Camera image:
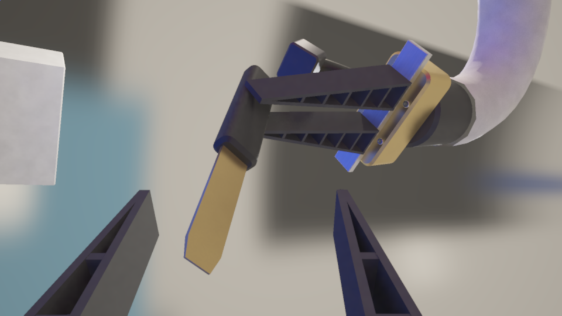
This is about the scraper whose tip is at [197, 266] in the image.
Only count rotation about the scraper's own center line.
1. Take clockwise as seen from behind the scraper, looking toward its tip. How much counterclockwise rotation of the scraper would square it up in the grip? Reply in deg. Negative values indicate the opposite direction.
-25

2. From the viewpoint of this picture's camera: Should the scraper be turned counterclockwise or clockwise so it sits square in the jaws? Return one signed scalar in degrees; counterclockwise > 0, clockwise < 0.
+25
